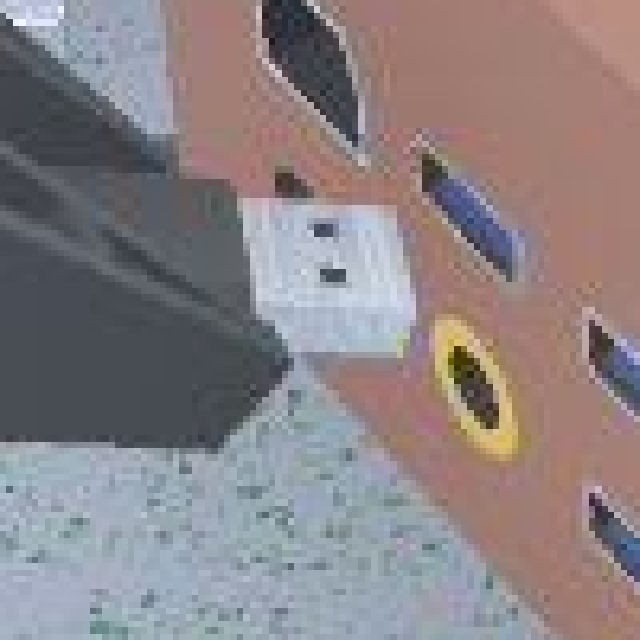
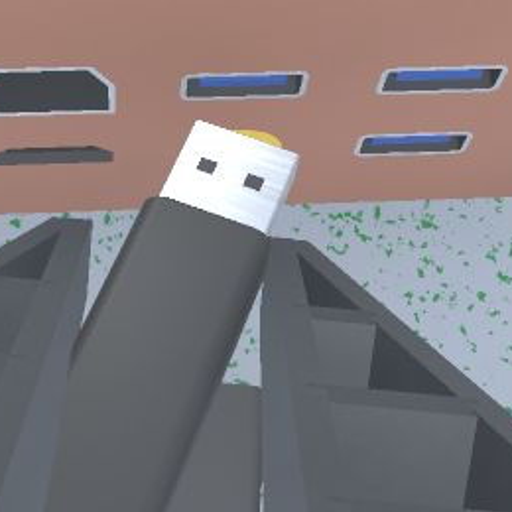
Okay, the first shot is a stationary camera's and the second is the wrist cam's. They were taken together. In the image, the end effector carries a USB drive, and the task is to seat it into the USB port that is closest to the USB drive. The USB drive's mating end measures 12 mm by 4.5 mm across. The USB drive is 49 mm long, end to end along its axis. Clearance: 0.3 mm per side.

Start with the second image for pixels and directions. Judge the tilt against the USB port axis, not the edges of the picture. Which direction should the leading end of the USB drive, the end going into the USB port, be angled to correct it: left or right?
left
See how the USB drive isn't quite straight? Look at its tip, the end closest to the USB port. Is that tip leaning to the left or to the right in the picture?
Right
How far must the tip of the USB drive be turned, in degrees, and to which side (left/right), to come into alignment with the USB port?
22 degrees, left
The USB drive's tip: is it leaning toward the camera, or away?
away
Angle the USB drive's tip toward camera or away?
toward
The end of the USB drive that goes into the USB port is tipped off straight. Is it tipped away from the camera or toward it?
away
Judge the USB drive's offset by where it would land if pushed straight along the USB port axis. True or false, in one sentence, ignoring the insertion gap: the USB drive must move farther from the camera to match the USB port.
False, it must not move farther from the camera.
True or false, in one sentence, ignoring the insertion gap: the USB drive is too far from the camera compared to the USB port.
True, it is too far from the camera.
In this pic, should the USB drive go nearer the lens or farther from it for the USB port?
Nearer
